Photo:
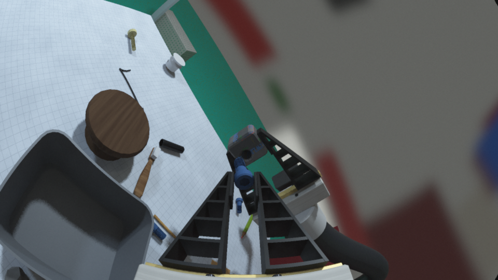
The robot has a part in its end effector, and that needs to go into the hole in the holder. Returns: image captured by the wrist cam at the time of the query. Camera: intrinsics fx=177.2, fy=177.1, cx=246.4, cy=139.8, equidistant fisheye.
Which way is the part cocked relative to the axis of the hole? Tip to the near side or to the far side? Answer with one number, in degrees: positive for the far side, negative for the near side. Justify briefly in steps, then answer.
Tip at (238, 162)
30 mm back along its center line: (243, 176)
If it were straight, that would be at (238, 178)
The difference has a component of 1.4 px to the near side
At about 0.83 px/mm, that's 1.4 / 0.83 = 1.7 mm
Its tail end leans asin(1.7 / 30) = 3° that way, so its tip points to the far side
Final answer: 3

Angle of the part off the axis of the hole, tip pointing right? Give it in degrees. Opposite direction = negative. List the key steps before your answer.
Tip at (238, 162)
30 mm back along its center line: (243, 176)
If it were straight, that would be at (238, 178)
The difference has a component of 4.9 px right
At about 1.03 px/mm, that's 4.9 / 1.03 = 4.8 mm
Its tail end leans asin(4.8 / 30) = 9° that way, so its tip points left
Final answer: -9
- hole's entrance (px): (246, 155)
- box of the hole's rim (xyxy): [241, 150, 251, 160]
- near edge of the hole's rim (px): (246, 150)
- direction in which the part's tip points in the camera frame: [-0.17, -0.35, 0.92]
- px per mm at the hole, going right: 0.8
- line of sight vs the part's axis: 29°
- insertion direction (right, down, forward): [-0.01, -0.41, 0.91]
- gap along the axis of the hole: 15.5 mm
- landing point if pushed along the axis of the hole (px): (239, 155)
